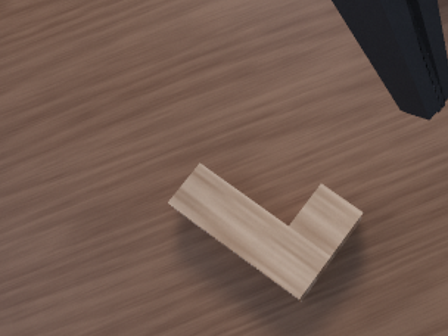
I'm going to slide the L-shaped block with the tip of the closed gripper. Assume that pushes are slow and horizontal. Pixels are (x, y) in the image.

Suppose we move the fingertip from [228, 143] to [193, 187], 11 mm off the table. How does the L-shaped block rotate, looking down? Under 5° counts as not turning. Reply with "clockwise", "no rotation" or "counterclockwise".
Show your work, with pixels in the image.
In the image, it goes mostly down.
The center of mass is at [269, 230].
The push's line passes left of the center of mass.
Pushing down, left of the center of mass, turns it counterclockwise.
Answer: counterclockwise
